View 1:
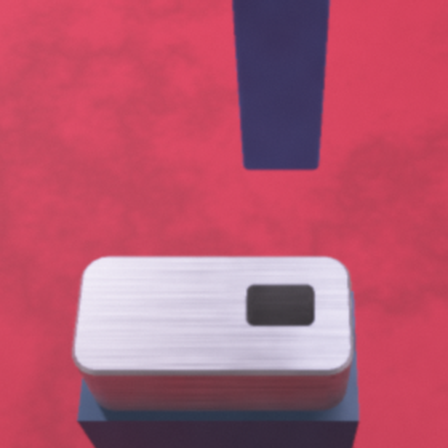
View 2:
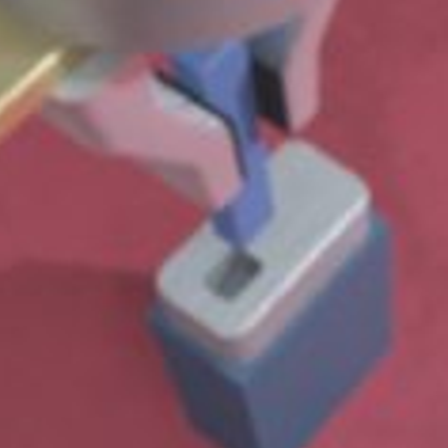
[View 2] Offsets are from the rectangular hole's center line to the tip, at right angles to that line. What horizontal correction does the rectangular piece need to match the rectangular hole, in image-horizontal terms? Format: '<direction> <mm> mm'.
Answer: left 5.5 mm
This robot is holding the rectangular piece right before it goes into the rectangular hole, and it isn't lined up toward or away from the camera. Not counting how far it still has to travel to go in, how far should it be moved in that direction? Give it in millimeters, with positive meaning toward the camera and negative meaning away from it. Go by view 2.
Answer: -7.3 mm
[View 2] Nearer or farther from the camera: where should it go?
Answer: farther
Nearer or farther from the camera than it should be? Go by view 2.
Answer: nearer
